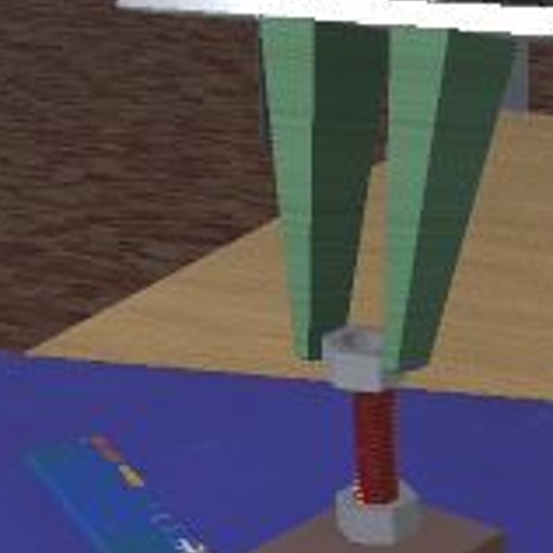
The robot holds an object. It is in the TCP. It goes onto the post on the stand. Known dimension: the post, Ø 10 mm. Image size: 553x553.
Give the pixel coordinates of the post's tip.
[373, 393]
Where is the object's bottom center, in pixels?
[363, 376]
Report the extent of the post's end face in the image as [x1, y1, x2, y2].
[351, 384, 395, 401]
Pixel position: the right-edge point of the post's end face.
[395, 392]
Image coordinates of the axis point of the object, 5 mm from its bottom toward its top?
[364, 355]
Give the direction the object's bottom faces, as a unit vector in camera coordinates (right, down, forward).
[-0.03, 0.91, 0.41]
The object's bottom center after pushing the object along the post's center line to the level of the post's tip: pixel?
[364, 399]
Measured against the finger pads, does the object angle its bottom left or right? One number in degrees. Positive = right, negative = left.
-4
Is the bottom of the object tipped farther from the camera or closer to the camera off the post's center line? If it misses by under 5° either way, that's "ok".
ok
